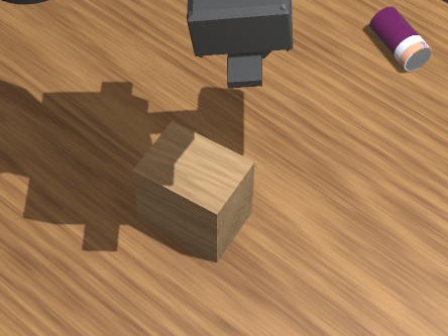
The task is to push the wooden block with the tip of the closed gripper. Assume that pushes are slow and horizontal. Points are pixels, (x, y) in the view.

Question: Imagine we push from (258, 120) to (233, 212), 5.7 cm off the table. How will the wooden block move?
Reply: It slides, and turns clockwise by about 50° (seen from above).
